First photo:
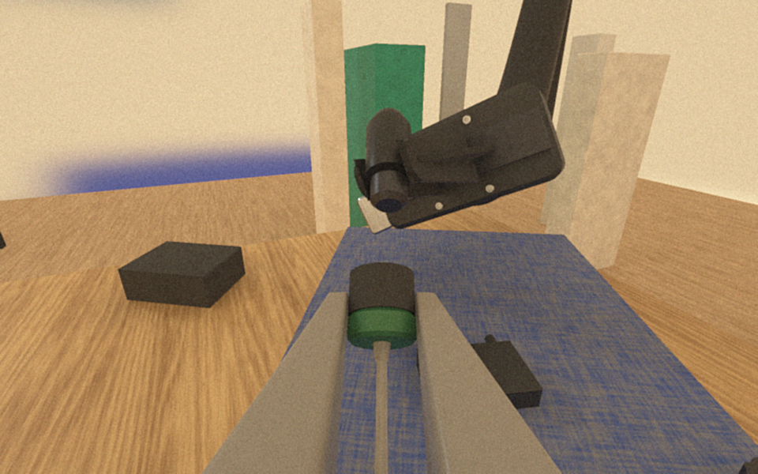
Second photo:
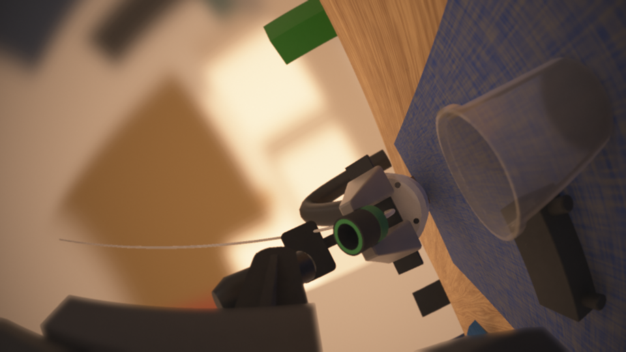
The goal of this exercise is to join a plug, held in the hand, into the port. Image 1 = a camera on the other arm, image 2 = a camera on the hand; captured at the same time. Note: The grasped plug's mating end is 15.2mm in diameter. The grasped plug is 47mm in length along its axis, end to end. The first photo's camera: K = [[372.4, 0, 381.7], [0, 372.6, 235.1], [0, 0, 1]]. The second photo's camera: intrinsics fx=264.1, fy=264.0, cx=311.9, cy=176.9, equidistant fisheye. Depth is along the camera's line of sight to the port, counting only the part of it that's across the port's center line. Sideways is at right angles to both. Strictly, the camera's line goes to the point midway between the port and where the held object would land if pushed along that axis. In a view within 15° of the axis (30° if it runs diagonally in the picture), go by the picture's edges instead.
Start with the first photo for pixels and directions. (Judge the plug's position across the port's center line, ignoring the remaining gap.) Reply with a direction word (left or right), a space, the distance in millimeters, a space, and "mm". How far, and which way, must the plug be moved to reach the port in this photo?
left 2.9 mm
